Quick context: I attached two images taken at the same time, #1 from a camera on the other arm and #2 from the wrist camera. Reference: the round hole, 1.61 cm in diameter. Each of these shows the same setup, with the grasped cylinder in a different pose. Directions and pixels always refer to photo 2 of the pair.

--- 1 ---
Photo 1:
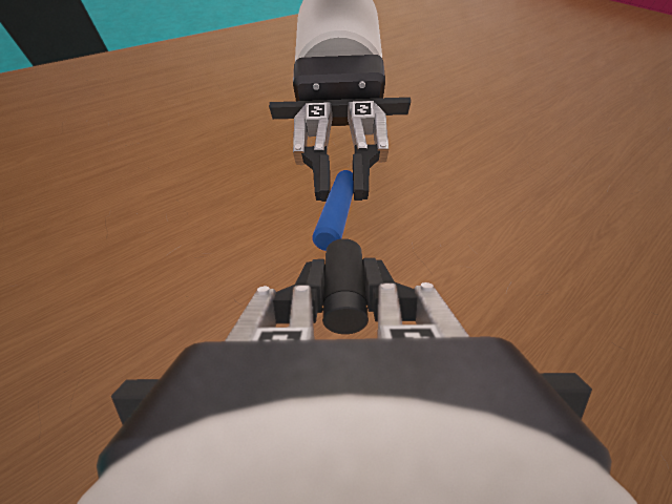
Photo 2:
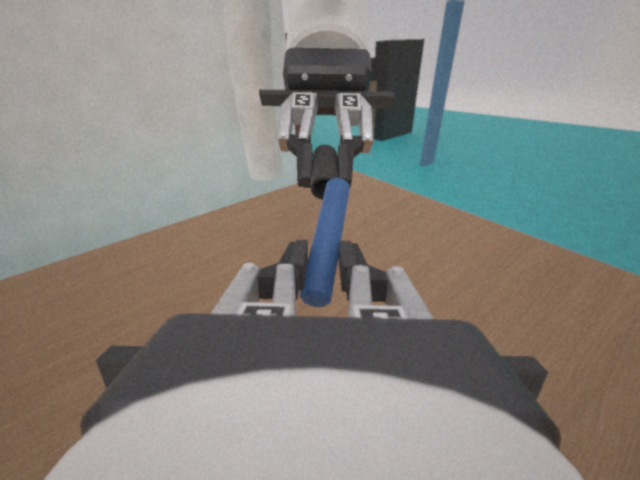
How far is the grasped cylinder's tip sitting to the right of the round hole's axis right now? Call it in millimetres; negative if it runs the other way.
+10

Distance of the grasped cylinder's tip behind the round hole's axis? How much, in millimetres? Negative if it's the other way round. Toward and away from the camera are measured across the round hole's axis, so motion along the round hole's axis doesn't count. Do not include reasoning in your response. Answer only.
-5

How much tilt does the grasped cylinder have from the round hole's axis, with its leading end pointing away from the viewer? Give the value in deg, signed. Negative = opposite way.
-4
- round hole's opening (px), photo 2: (324, 189)

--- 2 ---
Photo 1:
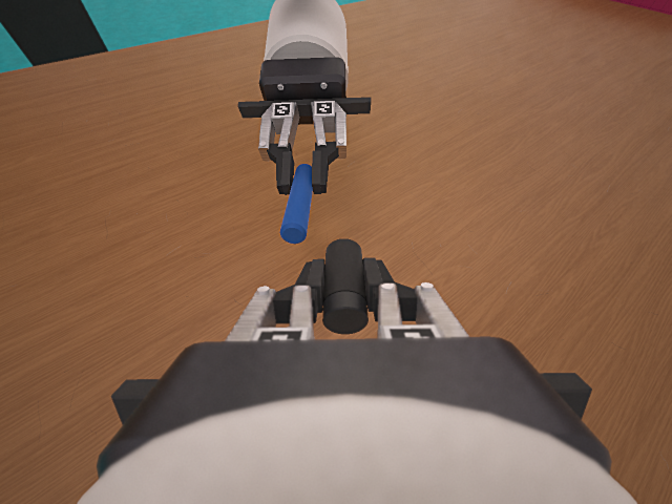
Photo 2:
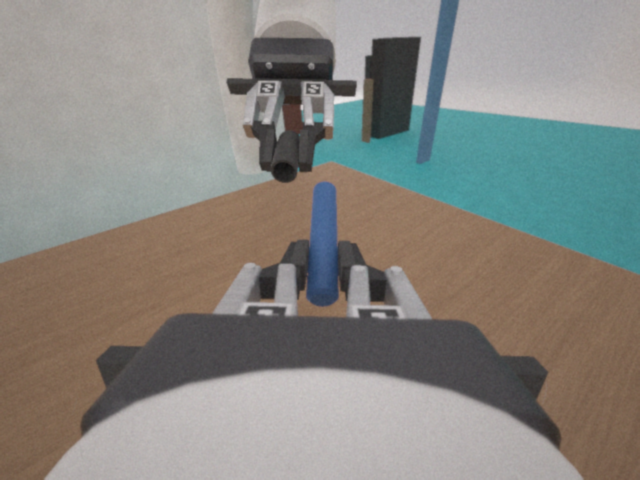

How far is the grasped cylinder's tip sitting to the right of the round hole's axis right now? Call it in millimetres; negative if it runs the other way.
+30

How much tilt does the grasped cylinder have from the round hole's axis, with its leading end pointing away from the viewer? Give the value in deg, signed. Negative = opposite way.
0
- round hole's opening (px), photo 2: (283, 171)
